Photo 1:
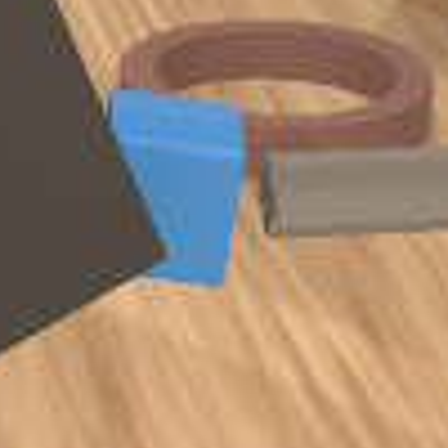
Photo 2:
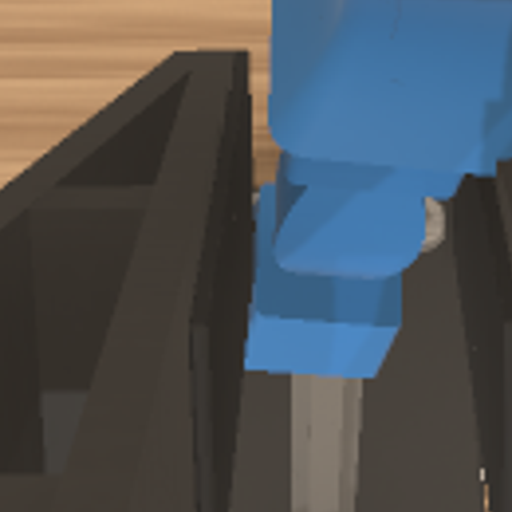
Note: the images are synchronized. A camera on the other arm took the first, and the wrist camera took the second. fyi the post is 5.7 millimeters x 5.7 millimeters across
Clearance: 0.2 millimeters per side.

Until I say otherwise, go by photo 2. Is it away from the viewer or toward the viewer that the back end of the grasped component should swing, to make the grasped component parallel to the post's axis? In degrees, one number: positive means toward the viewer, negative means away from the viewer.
-7.0
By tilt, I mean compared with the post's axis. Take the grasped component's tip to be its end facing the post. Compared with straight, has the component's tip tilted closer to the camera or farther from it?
Farther from the camera.
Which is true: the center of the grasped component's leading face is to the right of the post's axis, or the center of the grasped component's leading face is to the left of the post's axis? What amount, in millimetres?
Left, 1.6 mm
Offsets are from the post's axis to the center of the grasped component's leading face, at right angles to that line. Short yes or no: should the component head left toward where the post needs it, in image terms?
No
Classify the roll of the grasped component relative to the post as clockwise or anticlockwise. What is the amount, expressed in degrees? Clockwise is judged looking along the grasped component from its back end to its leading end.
Anticlockwise, 0.3 degrees
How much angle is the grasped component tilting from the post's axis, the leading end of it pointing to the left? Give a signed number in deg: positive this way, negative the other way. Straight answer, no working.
9.2
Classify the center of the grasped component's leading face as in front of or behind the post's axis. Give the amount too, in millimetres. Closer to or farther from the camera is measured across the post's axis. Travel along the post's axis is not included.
In front, 0.9 mm
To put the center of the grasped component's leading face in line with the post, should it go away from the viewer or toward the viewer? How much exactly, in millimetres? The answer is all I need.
Away, 0.9 mm
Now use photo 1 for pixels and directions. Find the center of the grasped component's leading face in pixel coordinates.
(231, 195)
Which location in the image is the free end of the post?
(266, 196)
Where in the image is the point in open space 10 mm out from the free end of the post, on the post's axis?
(130, 202)
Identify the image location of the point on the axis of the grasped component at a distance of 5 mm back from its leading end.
(162, 186)
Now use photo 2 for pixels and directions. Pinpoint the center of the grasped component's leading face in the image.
(308, 309)
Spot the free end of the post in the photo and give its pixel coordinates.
(328, 320)
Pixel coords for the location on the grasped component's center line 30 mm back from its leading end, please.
(387, 104)
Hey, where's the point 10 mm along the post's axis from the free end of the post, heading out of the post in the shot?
(331, 246)
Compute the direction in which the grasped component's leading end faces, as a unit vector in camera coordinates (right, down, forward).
[-0.17, 0.64, 0.75]
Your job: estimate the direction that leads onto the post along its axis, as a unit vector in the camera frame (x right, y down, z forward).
[-0.01, 0.74, 0.67]
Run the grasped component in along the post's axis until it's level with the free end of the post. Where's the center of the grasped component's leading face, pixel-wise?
(307, 330)
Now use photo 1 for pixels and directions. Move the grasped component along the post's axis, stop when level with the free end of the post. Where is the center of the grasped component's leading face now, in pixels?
(271, 193)
